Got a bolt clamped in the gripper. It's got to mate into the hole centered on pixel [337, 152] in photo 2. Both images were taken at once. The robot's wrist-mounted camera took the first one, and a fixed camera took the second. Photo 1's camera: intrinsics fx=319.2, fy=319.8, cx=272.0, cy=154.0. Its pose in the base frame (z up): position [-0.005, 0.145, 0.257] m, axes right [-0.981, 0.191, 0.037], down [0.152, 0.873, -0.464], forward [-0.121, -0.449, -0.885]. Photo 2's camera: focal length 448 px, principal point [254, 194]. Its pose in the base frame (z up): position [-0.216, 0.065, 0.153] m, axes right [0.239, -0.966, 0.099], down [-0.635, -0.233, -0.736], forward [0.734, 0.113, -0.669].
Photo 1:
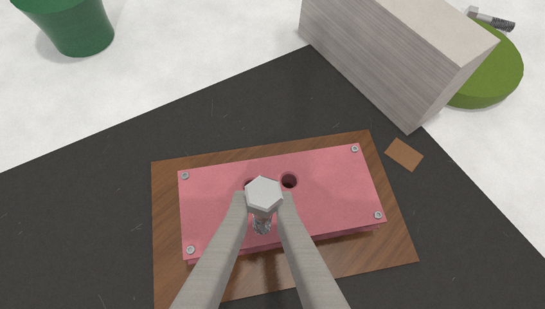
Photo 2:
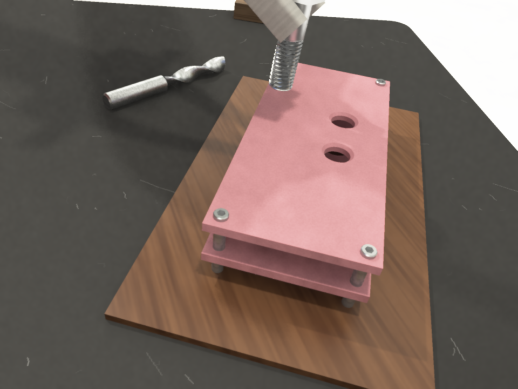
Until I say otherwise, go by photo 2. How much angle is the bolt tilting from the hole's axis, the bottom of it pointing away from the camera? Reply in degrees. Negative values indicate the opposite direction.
+1
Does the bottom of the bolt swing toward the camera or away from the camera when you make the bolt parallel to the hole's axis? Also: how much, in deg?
1° toward
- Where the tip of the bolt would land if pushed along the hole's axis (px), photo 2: [277, 107]
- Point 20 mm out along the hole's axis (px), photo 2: [348, 114]
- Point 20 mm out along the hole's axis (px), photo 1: [291, 169]
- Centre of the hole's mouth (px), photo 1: [289, 180]
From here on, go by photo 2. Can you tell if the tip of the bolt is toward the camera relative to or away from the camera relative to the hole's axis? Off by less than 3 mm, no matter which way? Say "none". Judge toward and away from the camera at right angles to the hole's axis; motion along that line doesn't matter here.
Away
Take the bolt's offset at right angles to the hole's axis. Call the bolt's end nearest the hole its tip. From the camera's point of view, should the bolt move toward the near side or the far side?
Toward the near side.
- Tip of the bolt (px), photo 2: [280, 85]
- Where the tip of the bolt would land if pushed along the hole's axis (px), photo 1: [261, 231]
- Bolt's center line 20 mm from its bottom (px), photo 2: [288, 47]
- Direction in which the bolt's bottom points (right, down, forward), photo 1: [-0.05, 0.52, 0.85]
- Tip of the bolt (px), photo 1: [261, 226]
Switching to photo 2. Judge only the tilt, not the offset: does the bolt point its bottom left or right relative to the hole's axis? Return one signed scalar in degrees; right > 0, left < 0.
-4
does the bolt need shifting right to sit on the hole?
yes
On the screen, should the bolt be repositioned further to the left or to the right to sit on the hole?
It should be repositioned further to the right.
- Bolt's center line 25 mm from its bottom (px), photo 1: [262, 212]
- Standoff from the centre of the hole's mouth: 12 mm
